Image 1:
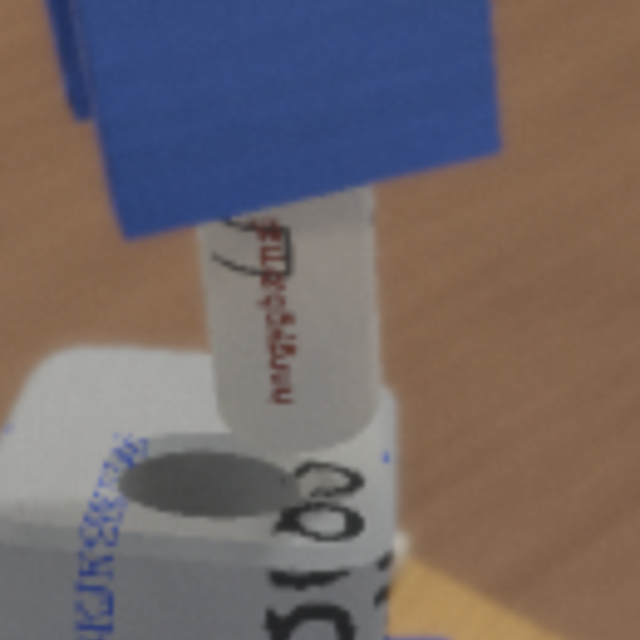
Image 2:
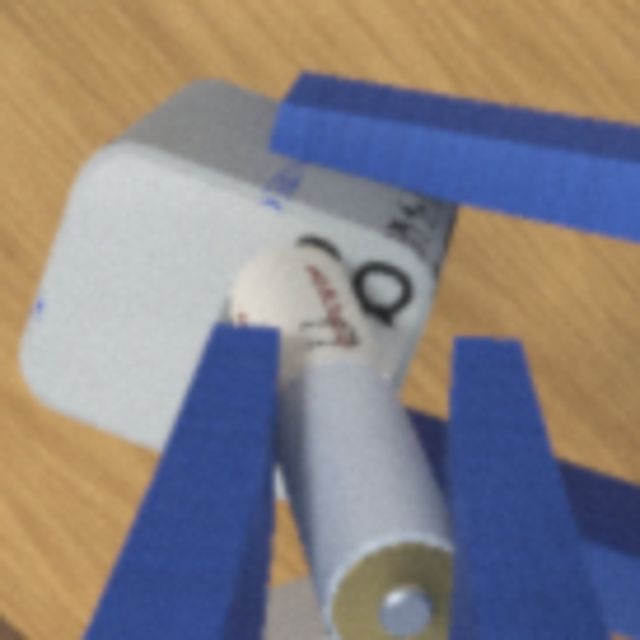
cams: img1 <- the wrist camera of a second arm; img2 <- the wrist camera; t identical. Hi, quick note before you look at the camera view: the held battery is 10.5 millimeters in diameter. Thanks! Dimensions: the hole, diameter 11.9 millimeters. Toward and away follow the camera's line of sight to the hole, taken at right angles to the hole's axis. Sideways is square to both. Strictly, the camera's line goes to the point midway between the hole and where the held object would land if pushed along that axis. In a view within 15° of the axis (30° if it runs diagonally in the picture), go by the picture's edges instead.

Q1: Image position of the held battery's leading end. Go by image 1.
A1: (299, 401)
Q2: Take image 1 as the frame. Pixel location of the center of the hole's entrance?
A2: (210, 473)
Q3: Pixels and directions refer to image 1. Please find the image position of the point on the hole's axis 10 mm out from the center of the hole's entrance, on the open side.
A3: (217, 326)
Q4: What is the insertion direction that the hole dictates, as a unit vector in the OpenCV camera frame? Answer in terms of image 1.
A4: [-0.04, 0.94, 0.34]
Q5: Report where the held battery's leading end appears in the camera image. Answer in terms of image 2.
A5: (289, 296)
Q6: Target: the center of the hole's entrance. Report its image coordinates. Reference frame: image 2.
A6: (290, 340)
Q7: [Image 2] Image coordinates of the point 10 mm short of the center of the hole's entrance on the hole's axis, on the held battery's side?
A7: (273, 374)
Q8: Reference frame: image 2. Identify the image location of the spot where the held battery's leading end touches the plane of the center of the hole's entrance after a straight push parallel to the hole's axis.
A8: (297, 282)
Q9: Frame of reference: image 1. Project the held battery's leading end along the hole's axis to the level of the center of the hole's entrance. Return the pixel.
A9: (294, 472)
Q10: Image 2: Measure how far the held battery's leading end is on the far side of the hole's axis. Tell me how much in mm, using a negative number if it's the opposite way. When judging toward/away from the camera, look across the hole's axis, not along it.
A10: -5.1
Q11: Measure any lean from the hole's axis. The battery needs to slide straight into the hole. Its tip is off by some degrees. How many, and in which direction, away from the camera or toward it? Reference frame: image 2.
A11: 3 degrees, toward the camera.
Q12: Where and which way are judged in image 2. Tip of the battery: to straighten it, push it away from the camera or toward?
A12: Away
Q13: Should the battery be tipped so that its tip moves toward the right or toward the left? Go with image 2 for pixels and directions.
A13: Its tip should move toward the right.
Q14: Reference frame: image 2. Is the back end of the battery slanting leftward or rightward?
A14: It slants rightward.
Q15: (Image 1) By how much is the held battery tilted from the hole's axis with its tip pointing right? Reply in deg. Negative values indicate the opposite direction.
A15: +7
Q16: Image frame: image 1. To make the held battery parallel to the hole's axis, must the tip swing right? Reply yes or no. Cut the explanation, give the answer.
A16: no
